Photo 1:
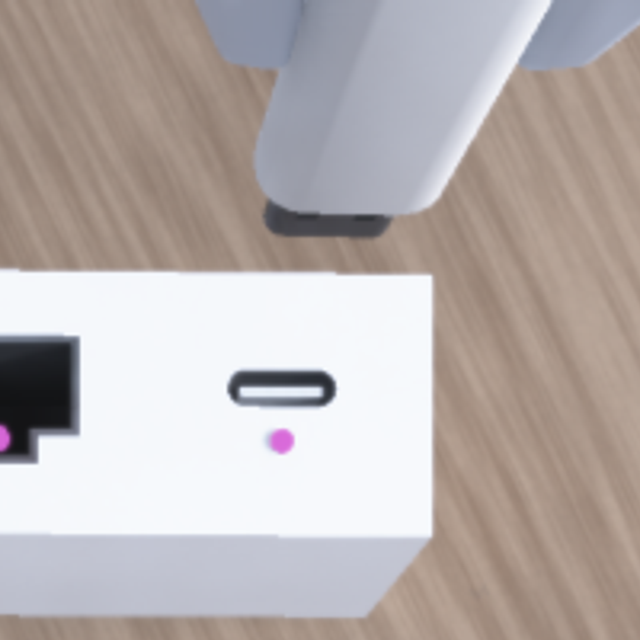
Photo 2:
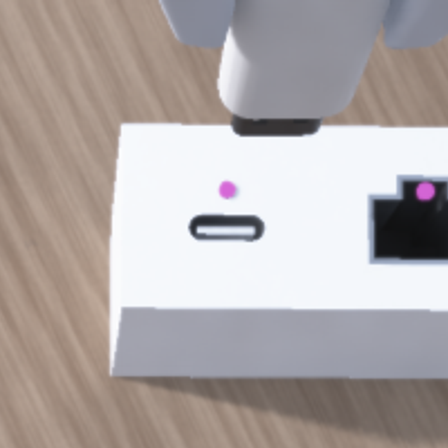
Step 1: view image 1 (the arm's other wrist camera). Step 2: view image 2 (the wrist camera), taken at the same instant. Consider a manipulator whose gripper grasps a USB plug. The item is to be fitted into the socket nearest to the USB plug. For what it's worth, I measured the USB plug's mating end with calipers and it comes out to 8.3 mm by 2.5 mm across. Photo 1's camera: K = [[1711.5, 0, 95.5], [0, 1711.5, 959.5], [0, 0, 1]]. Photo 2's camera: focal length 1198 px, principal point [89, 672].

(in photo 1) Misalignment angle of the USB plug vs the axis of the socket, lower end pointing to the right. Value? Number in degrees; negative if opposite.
-2

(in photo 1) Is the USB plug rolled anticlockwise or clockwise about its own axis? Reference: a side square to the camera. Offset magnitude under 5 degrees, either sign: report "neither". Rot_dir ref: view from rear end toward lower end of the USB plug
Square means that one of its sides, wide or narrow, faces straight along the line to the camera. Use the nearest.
Anticlockwise

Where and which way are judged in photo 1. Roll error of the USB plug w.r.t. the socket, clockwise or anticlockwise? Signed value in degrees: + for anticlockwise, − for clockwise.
0

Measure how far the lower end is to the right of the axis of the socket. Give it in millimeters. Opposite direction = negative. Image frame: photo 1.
-1

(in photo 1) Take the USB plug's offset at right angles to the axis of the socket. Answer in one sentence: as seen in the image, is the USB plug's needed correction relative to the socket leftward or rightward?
Its needed correction is rightward.

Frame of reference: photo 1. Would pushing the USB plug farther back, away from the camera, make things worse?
Yes

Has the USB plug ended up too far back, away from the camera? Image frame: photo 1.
Yes

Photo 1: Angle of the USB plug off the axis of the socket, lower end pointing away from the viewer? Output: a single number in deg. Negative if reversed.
-1
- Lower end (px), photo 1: [326, 219]
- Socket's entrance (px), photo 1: [282, 388]
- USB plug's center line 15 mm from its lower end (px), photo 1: [379, 99]
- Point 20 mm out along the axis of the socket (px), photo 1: [319, 287]
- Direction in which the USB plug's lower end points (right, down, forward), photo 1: [-0.07, 0.02, 1.00]
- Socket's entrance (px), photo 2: [226, 227]
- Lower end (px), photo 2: [275, 124]
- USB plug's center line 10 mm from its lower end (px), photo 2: [291, 68]
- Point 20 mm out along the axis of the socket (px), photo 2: [254, 149]
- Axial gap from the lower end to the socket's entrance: 28 mm
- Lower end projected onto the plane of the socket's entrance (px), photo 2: [233, 238]
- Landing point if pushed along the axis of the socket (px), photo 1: [272, 373]

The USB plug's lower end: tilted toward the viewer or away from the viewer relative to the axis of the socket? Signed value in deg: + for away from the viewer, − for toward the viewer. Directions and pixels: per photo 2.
1
